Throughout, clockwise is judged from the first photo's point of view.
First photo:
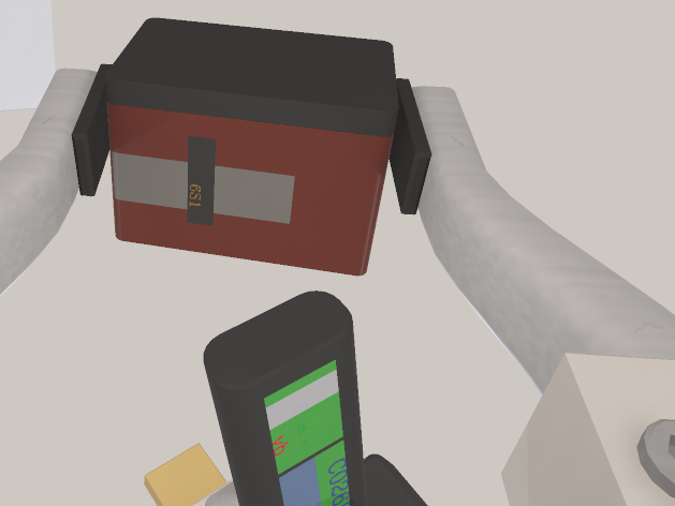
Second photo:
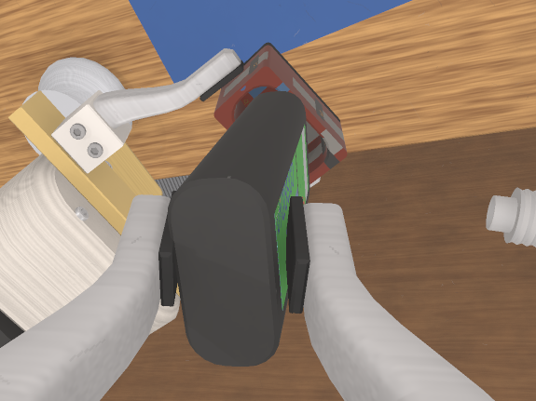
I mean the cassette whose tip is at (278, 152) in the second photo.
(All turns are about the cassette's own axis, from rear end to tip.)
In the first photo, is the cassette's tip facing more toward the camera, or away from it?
toward

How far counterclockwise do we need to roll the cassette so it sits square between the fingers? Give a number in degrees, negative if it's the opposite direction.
9

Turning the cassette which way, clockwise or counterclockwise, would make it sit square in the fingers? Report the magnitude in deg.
counterclockwise, 9°
